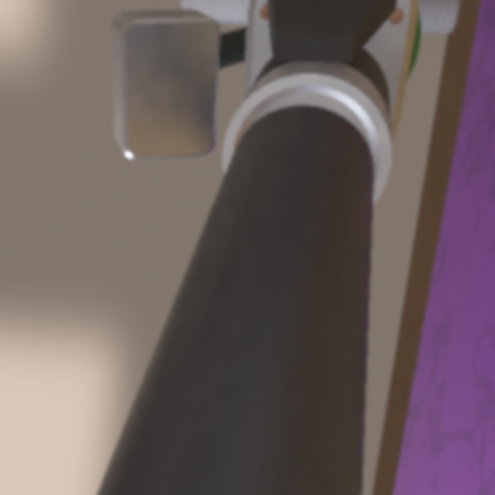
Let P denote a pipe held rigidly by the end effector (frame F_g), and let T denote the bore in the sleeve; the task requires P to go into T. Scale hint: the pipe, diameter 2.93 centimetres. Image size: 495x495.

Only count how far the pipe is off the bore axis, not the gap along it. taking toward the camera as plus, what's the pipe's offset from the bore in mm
+5.7 mm

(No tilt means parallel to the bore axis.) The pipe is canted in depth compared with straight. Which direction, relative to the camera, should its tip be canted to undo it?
Away from the camera

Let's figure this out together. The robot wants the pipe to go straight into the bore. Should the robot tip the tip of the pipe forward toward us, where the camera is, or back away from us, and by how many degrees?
Back away from us, 5 degrees.

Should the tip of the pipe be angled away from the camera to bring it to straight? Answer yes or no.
yes
